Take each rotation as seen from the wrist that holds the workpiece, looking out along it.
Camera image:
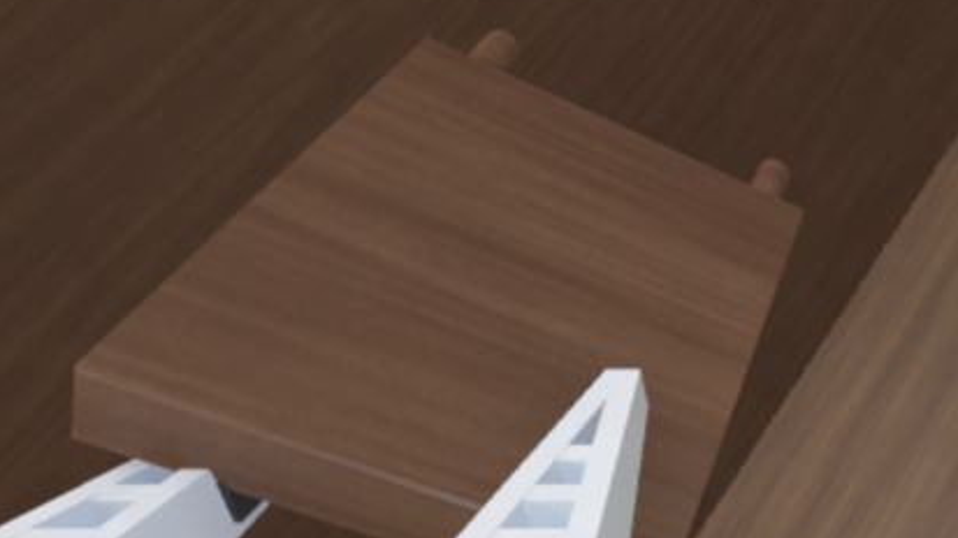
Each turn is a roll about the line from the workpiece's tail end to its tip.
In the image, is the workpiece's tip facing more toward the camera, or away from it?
Away

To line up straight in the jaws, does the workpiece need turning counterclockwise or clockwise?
Counterclockwise
